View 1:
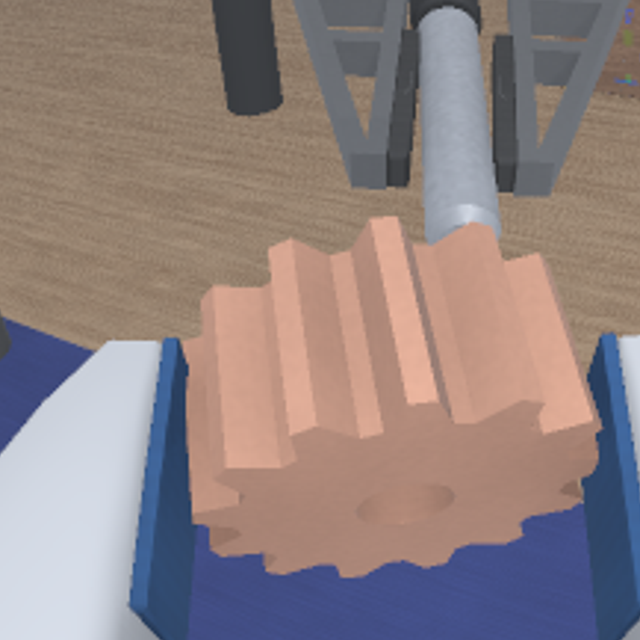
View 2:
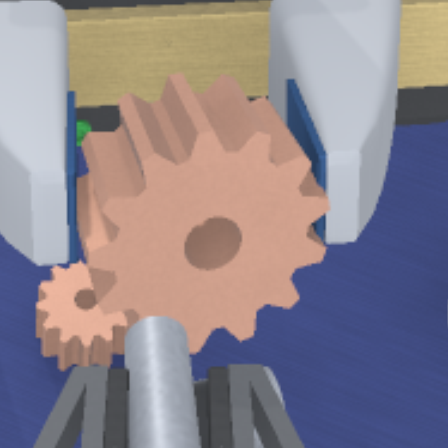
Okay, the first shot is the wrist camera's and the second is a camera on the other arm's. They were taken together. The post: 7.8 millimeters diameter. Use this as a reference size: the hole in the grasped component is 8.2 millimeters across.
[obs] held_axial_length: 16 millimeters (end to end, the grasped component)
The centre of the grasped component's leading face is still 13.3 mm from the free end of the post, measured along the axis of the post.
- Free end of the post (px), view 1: (463, 241)
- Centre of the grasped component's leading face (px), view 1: (374, 341)
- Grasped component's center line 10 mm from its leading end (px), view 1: (392, 438)
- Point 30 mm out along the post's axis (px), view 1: (481, 511)
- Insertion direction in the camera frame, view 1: [0.01, -0.69, 0.73]
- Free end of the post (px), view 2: (155, 332)
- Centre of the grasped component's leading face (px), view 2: (213, 243)
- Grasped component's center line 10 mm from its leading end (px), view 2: (193, 200)
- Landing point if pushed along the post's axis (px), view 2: (225, 320)
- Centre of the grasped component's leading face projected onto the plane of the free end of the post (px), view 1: (376, 235)

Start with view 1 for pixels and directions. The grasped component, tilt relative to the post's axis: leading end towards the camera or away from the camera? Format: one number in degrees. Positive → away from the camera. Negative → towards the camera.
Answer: -5

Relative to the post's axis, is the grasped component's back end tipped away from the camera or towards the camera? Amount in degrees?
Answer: 5° away

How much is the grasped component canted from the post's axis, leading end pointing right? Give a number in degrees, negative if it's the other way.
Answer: -9

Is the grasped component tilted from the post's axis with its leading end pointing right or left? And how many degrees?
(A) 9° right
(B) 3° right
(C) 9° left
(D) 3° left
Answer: C

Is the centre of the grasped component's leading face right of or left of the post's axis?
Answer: Left

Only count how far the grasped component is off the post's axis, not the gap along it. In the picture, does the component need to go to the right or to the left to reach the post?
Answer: It needs to go to the right.

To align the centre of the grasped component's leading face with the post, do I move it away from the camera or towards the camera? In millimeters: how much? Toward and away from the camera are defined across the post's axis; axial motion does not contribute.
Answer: 1.4 mm away

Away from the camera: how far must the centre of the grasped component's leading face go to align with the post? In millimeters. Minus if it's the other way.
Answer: 1.4

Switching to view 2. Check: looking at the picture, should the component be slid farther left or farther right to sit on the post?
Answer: Farther left

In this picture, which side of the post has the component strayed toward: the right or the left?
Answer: It has strayed toward the right.

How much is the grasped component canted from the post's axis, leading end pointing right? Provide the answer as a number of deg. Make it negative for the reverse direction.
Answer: 10
